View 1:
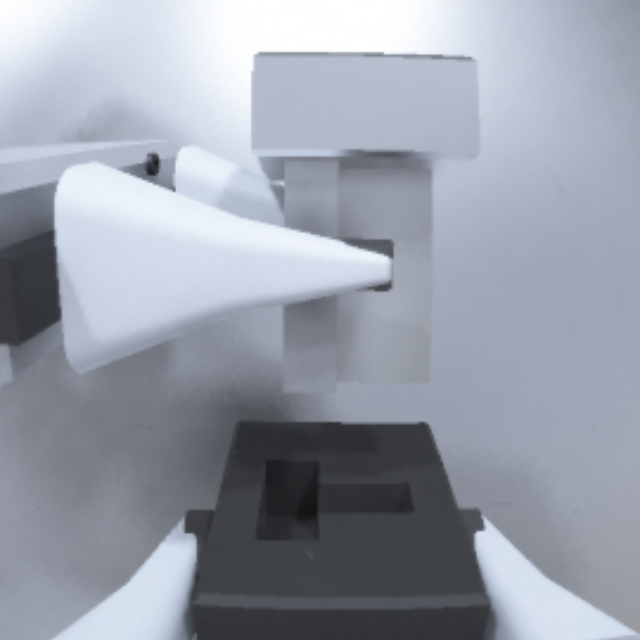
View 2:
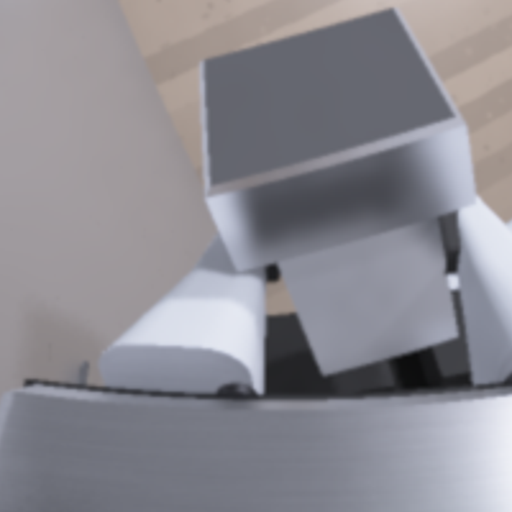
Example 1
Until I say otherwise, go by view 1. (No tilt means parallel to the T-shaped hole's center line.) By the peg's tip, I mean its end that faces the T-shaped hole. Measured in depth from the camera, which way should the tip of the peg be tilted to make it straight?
Away from the camera
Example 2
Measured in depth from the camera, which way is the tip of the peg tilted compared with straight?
Toward the camera
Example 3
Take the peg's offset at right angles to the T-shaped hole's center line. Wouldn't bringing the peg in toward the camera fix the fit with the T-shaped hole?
Yes
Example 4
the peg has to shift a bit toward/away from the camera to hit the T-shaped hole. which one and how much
toward, 8.8 mm
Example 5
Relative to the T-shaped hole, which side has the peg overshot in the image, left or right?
Right
